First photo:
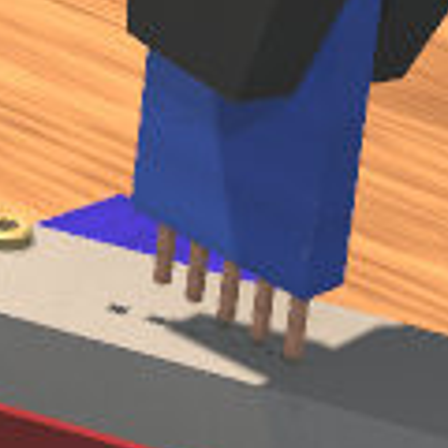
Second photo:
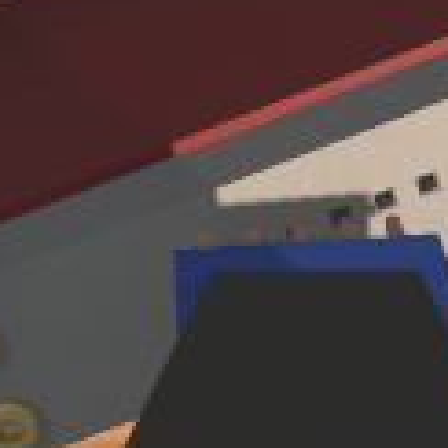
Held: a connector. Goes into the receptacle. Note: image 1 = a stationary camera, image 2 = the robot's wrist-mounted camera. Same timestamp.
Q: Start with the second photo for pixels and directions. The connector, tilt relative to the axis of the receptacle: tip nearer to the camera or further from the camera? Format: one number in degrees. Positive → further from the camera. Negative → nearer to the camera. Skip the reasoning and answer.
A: 1
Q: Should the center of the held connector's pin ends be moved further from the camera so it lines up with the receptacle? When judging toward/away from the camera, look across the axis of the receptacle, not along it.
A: yes
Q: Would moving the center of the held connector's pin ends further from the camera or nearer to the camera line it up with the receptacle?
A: further
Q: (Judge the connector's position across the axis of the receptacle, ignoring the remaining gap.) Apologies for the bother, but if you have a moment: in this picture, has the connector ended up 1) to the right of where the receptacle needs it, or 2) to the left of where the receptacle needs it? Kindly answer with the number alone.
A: 2
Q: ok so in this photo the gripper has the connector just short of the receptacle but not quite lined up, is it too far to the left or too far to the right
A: too far to the left
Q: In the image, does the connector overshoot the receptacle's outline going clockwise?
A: Yes.
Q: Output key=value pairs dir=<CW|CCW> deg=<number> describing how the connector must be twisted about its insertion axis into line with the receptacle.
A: dir=CCW deg=18
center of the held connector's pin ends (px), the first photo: x=226, y=317
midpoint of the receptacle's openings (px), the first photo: x=197, y=329
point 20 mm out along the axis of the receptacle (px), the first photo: x=210, y=102
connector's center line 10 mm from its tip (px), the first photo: x=239, y=206
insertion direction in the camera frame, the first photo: [0.01, 0.94, 0.33]
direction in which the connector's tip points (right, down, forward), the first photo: [-0.03, 0.92, 0.39]
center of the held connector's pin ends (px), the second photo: x=298, y=227
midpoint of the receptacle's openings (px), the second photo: x=342, y=217
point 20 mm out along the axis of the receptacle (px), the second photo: x=400, y=354
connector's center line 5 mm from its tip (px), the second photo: x=305, y=259
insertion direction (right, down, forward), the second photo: [-0.17, -0.46, 0.87]
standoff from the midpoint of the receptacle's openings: 2.9 mm
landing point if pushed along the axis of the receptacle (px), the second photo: x=292, y=210
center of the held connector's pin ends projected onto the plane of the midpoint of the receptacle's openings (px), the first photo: x=224, y=350
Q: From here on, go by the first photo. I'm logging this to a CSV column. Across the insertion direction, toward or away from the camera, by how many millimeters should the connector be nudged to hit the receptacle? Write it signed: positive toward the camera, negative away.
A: -3.3
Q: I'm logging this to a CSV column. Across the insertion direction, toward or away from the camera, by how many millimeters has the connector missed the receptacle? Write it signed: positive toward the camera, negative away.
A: 3.3
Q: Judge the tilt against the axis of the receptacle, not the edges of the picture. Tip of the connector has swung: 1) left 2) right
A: 1
